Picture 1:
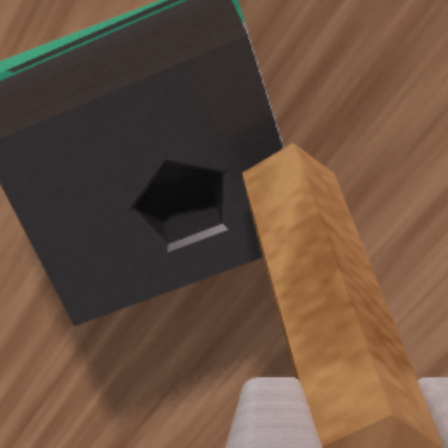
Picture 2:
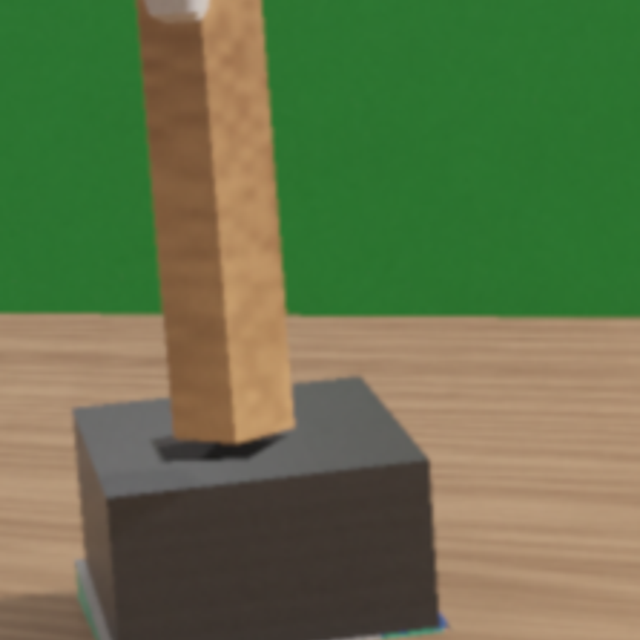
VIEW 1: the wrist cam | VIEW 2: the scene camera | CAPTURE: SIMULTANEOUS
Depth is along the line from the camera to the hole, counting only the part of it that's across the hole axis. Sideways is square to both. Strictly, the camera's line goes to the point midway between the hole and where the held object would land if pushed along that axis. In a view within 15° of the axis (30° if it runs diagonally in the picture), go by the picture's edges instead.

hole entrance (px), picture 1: (183, 205)
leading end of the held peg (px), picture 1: (285, 186)
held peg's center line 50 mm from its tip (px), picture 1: (362, 416)
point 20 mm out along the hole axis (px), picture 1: (203, 279)
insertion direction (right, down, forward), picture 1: [-0.04, -0.65, 0.76]
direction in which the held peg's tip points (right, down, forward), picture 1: [0.00, -0.66, 0.75]
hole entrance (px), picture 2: (214, 444)
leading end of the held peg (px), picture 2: (232, 428)
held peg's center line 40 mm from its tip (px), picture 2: (203, 69)
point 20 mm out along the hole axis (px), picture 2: (201, 275)
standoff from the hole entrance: 6 mm
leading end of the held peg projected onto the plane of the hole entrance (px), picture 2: (236, 478)
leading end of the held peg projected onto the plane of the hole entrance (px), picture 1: (277, 167)
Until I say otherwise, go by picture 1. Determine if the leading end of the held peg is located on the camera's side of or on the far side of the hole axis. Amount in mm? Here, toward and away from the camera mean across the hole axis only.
camera's side, 1 mm
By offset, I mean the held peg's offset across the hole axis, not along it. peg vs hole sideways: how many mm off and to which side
15 mm, right
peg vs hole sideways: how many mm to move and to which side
15 mm, left
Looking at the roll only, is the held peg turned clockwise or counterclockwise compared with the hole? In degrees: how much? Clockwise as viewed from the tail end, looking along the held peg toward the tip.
clockwise, 23°
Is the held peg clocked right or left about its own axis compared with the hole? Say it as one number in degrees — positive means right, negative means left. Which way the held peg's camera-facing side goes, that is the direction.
23
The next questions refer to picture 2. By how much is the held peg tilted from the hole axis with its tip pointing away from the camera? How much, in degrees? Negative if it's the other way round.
-2
